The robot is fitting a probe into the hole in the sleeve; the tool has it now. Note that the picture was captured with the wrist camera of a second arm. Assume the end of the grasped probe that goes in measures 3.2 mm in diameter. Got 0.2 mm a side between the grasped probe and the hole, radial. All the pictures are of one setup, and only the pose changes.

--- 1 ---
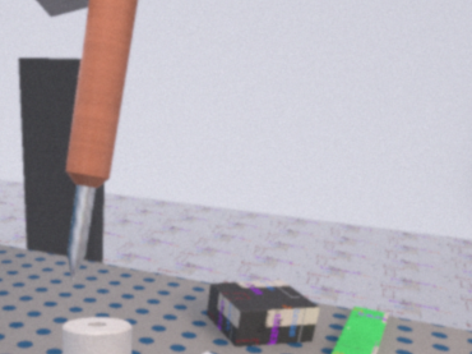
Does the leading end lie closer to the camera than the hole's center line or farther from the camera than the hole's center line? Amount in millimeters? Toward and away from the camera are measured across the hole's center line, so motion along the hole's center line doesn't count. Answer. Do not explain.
0 mm
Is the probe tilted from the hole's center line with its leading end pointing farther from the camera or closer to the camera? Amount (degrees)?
farther, 3.2°
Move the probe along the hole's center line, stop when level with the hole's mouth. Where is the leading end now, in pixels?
(73, 324)

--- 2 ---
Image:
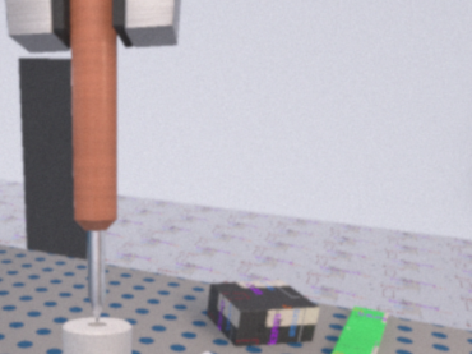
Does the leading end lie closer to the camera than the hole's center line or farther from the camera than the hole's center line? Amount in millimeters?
0 mm
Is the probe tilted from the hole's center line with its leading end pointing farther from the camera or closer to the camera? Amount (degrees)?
0.0°
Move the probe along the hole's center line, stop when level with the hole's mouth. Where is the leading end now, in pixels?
(97, 324)

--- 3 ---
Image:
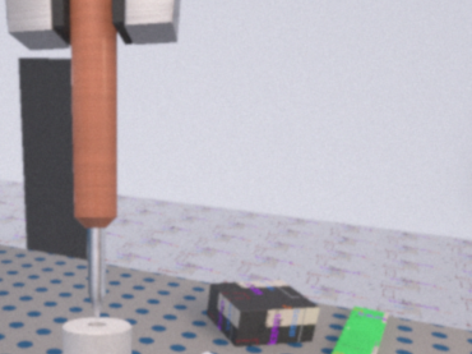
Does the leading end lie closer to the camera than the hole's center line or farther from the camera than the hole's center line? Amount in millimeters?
0 mm
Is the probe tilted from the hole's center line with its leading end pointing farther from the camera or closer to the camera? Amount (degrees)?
closer, 0.2°
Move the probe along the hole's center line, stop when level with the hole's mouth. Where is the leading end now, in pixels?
(97, 324)

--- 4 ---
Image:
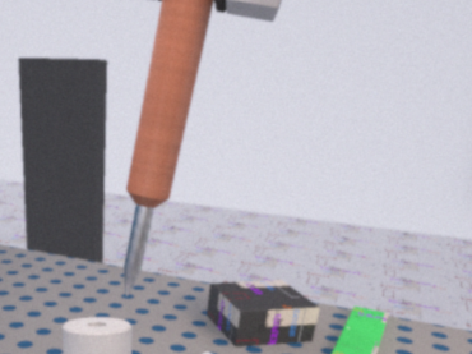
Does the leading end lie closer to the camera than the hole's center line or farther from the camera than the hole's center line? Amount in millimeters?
0 mm
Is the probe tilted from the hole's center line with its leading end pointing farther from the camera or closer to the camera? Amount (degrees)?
farther, 9.4°
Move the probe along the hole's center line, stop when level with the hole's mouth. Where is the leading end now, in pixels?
(126, 323)
